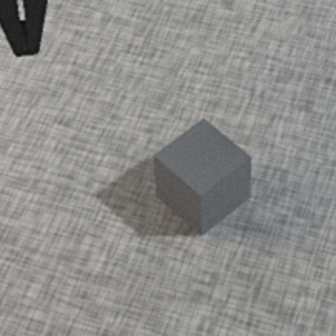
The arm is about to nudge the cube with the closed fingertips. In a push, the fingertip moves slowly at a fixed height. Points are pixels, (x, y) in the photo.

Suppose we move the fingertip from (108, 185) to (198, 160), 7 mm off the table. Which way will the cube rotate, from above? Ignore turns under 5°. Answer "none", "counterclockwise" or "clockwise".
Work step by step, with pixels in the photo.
In the photo, it goes mostly right.
The center of mass is at (202, 176). Projected to the push's height, it's at (202, 188).
The push's line passes above the center of mass.
Pushing right, above the center of mass, turns it clockwise.
Answer: clockwise
